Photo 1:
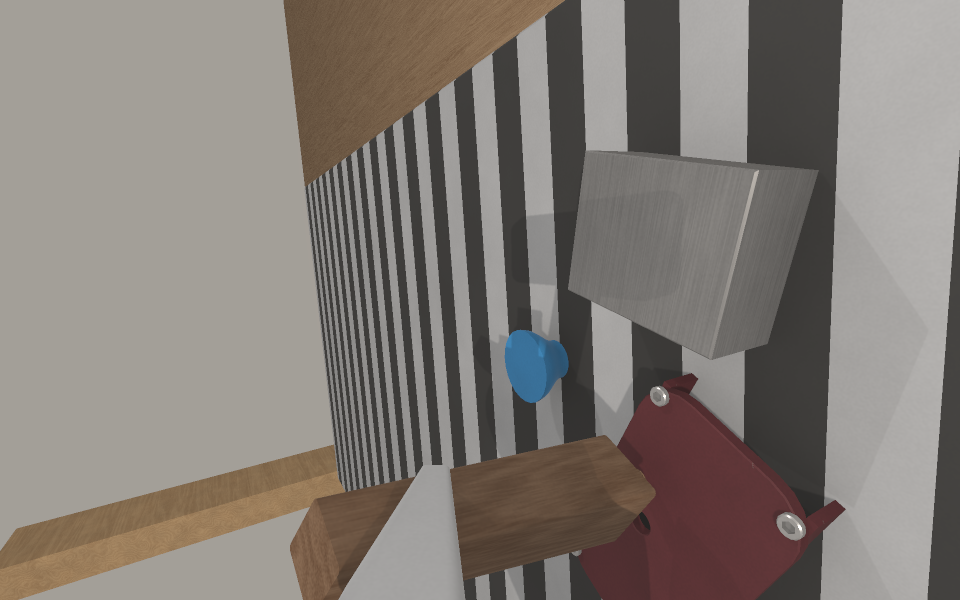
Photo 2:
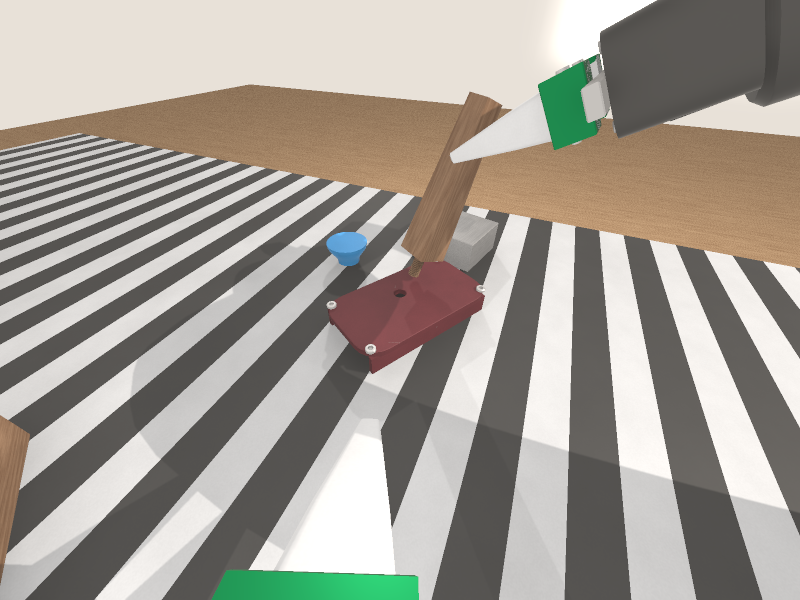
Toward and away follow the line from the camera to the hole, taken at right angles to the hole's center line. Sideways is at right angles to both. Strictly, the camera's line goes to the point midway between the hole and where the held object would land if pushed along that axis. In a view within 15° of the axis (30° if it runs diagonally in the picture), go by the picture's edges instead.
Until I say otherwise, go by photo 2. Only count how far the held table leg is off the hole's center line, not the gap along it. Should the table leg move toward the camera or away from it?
toward
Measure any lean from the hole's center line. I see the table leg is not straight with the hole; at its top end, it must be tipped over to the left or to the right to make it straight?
It must be tipped to the left.
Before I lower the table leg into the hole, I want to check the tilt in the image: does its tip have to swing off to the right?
Yes
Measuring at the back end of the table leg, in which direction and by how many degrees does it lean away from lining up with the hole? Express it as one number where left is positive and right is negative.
-18°
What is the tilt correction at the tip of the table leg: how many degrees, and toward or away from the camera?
11° away from the camera
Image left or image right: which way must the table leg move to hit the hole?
Image left
